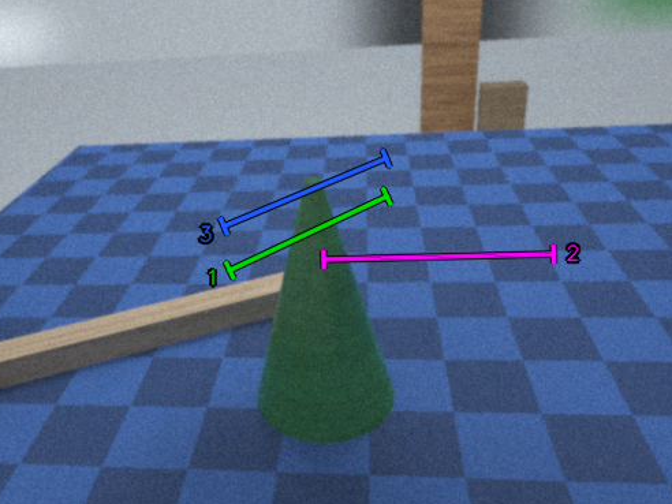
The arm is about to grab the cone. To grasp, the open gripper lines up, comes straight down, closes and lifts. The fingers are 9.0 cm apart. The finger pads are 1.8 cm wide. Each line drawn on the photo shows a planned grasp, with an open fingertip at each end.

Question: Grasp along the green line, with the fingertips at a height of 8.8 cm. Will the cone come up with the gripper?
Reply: Yes
